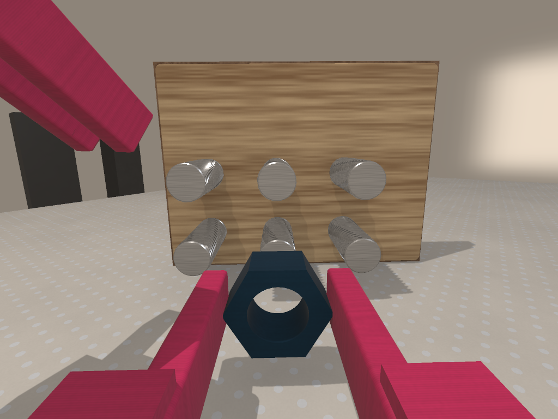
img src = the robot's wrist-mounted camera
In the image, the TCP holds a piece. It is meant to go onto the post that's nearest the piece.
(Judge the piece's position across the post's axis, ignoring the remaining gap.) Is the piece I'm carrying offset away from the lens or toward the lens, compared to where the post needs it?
It's offset toward the lens.

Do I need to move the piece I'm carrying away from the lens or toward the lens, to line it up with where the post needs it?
I need to move it away from the lens.
